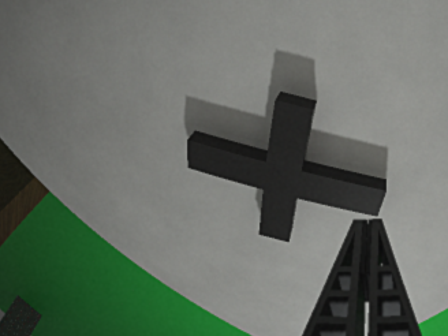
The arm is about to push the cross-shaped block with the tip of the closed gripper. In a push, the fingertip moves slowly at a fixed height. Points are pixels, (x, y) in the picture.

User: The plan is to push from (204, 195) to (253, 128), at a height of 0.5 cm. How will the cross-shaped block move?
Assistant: It slides, and turns clockwise by about 40° (seen from above).
